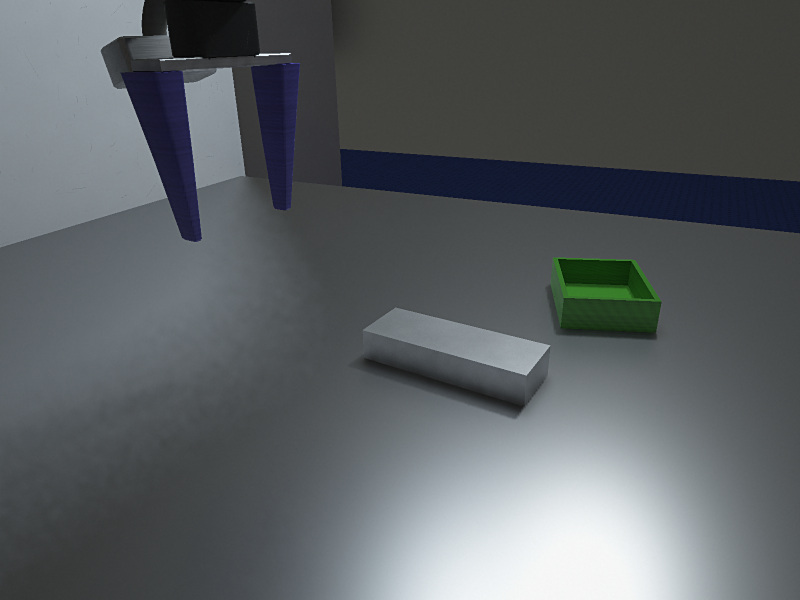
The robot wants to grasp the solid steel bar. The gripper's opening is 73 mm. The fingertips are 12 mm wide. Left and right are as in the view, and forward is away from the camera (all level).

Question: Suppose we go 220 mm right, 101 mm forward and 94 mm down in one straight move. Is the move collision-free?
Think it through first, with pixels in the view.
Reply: Path of the gripper's tip: (240, 223) to (540, 290)
Height above the table: 107 mm to 12 mm
After 248 mm, a finger hits the tray at (554, 263).
Answer: No.
